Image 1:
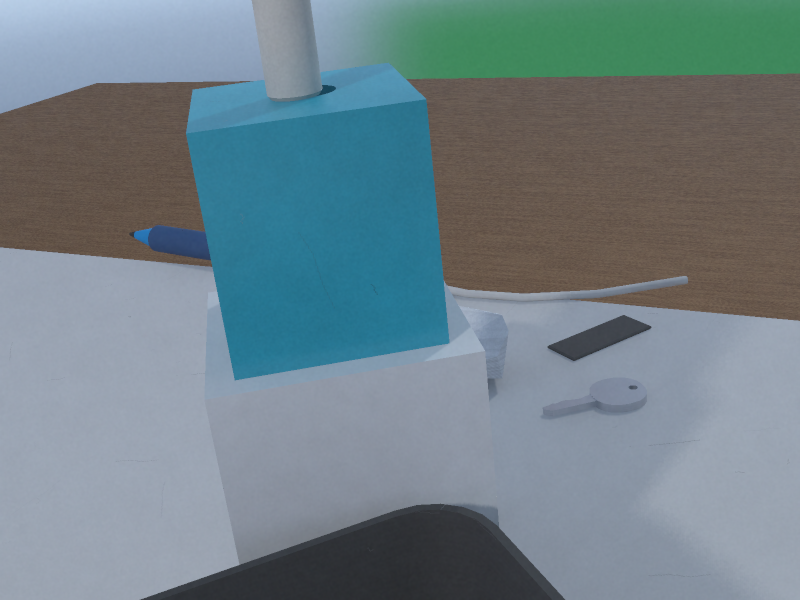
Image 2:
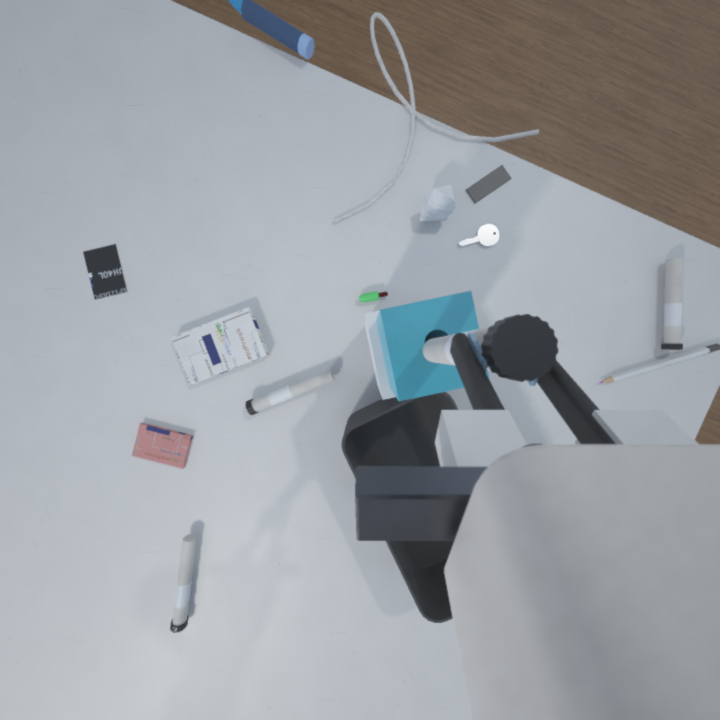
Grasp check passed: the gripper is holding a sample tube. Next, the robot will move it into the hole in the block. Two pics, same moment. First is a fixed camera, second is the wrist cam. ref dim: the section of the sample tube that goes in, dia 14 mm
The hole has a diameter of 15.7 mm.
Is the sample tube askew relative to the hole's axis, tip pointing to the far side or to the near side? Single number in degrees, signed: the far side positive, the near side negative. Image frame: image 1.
0

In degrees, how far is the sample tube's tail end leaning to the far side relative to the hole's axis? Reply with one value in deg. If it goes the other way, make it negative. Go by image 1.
0

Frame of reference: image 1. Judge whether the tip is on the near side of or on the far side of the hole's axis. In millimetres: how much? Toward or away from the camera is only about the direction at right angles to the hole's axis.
near side, 4.2 mm

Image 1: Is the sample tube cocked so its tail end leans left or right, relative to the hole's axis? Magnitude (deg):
0 degrees
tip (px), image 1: (295, 95)
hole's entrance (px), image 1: (305, 91)
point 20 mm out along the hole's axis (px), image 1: (294, 11)
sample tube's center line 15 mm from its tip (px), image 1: (286, 34)
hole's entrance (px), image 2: (437, 342)
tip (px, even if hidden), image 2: (434, 350)
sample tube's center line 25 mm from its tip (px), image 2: (445, 350)
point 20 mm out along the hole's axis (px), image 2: (446, 341)
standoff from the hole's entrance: 0.2 mm
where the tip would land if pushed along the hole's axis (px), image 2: (434, 350)
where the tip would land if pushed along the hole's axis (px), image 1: (295, 96)
